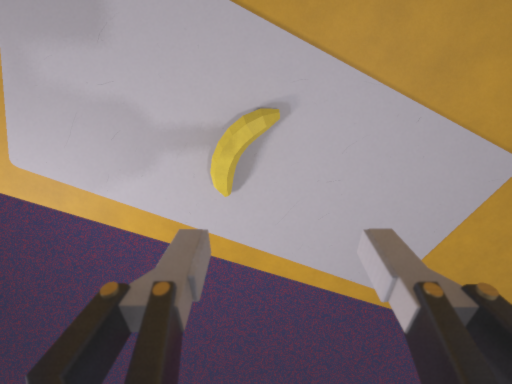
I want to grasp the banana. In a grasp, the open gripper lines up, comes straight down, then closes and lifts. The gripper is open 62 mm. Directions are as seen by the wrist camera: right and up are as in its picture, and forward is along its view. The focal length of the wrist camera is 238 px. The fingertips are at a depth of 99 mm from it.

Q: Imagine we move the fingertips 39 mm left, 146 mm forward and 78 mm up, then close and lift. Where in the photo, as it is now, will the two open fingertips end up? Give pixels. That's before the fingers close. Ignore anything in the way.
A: [199, 136] and [259, 136]

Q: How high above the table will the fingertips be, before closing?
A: 16 mm

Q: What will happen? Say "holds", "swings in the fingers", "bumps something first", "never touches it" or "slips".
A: bumps something first

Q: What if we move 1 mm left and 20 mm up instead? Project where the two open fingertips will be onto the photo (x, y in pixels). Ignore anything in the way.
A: [208, 192] and [357, 191]

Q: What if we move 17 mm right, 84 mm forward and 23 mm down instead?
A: [252, 248] and [333, 248]

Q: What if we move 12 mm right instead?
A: [239, 240] and [388, 240]

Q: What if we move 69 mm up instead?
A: [210, 75] and [359, 73]

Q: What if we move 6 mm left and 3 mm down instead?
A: [196, 247] and [345, 247]

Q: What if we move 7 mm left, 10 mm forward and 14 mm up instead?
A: [198, 205] and [334, 205]

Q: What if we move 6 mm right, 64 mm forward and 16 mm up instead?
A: [236, 198] and [326, 198]
